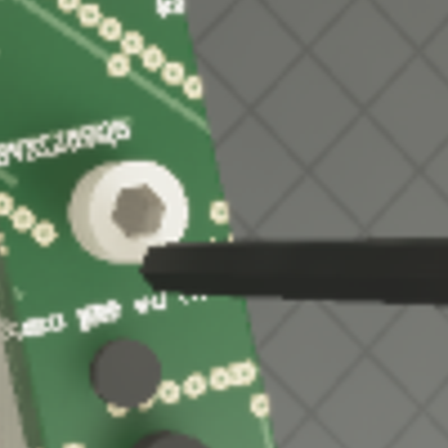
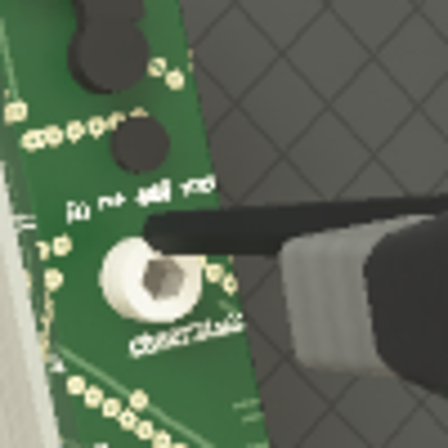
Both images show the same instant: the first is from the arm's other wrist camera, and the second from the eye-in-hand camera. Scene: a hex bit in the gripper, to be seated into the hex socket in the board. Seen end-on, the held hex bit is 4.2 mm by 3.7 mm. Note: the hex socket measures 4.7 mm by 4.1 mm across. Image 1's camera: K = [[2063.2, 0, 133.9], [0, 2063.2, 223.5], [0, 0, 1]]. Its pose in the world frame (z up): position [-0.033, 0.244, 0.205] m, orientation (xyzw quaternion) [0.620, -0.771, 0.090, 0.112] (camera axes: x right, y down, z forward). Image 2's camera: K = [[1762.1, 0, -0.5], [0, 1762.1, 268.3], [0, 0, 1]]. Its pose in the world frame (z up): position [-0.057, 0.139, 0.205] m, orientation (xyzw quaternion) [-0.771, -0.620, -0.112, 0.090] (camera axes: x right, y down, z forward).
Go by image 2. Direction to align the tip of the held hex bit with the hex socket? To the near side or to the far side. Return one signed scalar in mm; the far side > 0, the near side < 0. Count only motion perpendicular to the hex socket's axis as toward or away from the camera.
1.1
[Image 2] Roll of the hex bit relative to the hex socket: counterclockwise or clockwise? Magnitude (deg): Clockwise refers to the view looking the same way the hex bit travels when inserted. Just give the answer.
2° clockwise
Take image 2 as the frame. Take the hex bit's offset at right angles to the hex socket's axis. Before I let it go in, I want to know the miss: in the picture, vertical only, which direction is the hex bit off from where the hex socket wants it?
Up
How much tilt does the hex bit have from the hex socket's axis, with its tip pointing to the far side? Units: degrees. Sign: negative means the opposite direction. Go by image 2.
6
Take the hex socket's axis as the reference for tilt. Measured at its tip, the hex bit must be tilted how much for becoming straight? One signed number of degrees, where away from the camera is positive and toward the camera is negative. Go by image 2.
-6°
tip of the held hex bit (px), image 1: (162, 267)
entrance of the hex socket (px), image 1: (138, 212)
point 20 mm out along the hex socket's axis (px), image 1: (222, 210)
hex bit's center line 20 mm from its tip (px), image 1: (277, 269)
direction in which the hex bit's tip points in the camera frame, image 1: [-0.38, 0.01, 0.93]
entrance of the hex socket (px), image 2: (163, 278)
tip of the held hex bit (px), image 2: (161, 232)
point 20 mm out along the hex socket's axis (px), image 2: (253, 280)
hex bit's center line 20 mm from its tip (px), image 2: (229, 231)
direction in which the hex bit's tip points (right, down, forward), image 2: [-0.19, -0.01, 0.98]
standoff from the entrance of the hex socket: 2.5 mm
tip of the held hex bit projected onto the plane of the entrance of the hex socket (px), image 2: (151, 233)
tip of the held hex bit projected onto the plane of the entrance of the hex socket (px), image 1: (153, 266)
